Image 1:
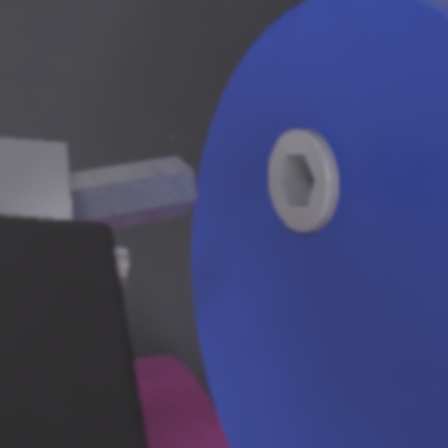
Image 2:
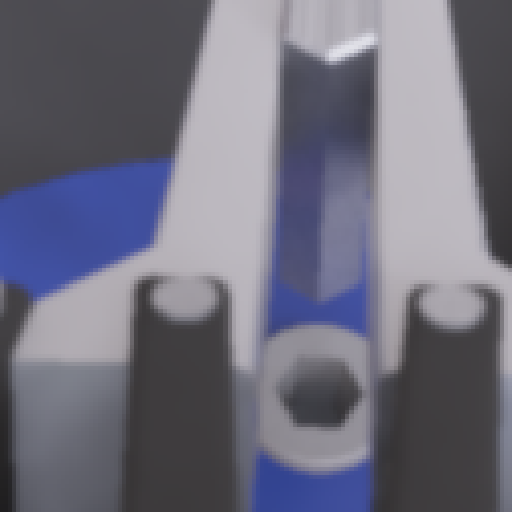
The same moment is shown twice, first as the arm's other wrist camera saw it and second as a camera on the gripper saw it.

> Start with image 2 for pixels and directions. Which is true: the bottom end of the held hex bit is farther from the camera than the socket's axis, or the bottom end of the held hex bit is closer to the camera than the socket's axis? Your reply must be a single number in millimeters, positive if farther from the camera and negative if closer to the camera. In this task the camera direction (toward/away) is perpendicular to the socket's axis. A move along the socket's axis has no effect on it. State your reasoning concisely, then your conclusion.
Image 2: tip at (320, 264), socket at (319, 391)
Image 1: tip at (184, 185), socket at (296, 180)
Let g be the gap along the axis, d the offset away from image 2's camera, and s the offset to the right in image 2
s ≈ -2.4 mm
In image 2 it looks 12.9 mm out along the axis: 0.49 g + 0.87 d + 0.01 s = 12.9
In image 1 it looks 18.5 mm out along the axis: 0.81 g + 0.46 d - 0.36 s = 18.5
Solving: g = 19.6 mm, d = 3.8 mm
Answer: 3.8

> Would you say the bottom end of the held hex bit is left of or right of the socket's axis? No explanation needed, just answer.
left

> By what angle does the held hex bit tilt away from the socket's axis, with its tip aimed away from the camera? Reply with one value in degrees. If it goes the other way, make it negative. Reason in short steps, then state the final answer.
If it were straight, the held hex bit would be seen about 33° from end-on
It's seen about 29° from end-on
Its rear end leans 33 - 29 = 4° closer to the camera, so its tip points farther from the camera
Answer: 4

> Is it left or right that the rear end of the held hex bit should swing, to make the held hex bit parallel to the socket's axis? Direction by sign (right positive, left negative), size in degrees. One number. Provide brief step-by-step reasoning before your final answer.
Tip at (320, 264)
30 mm back along its center line: (326, 110)
If it were straight, that would be at (349, 95)
The difference has a component of 19.7 px left
At about 10.38 px/mm, that's 19.7 / 10.38 = 1.9 mm
Its rear end leans asin(1.9 / 30) = 4° that way, so its tip points right
Answer: 4

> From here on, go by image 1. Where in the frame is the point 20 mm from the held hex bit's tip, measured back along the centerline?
(79, 203)

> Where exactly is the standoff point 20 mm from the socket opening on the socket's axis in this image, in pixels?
(196, 186)

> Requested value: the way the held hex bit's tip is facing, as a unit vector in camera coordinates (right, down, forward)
[0.88, -0.10, 0.47]

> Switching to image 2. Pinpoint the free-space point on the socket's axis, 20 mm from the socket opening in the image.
(337, 296)

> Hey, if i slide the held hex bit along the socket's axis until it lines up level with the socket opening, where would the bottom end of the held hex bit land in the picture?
(303, 358)

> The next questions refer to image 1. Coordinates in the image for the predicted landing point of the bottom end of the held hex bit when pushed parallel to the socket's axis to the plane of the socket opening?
(281, 179)

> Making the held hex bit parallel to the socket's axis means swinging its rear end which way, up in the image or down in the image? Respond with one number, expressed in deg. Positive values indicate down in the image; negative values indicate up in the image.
-5

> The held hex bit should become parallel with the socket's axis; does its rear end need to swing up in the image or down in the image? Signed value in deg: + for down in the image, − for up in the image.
-5

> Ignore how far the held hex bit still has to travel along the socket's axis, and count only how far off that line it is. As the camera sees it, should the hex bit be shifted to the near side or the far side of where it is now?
the near side

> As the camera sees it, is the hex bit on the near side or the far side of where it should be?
the far side
